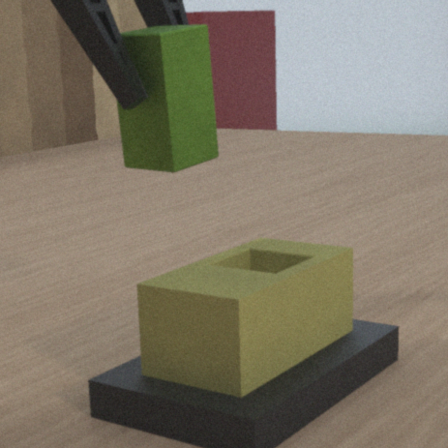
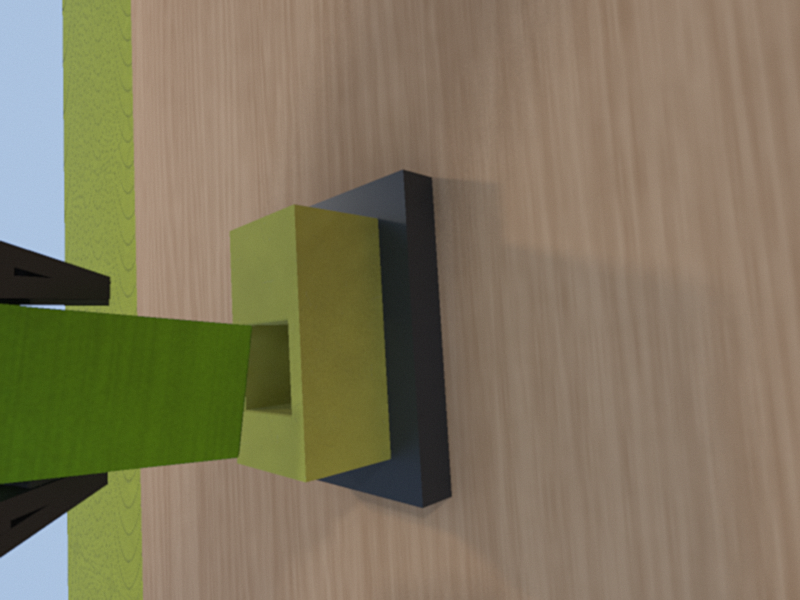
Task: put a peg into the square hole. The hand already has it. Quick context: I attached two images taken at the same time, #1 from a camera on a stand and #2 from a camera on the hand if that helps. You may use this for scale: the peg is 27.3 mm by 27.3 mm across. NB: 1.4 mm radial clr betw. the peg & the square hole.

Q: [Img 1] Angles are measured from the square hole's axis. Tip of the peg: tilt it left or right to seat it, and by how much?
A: Left by 3°
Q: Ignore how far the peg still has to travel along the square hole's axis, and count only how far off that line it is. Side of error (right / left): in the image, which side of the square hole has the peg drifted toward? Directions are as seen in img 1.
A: Left
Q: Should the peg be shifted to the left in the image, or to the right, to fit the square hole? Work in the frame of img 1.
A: It should be shifted to the right.
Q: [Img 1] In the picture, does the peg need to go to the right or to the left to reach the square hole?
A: It needs to go to the right.
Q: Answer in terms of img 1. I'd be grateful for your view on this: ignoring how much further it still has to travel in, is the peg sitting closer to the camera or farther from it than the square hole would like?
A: farther
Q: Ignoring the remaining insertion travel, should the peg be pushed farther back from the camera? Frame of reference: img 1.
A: No.
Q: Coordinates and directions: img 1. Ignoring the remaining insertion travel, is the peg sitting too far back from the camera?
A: Yes.
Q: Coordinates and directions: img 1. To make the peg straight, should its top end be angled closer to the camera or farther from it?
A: It should be angled farther from the camera.
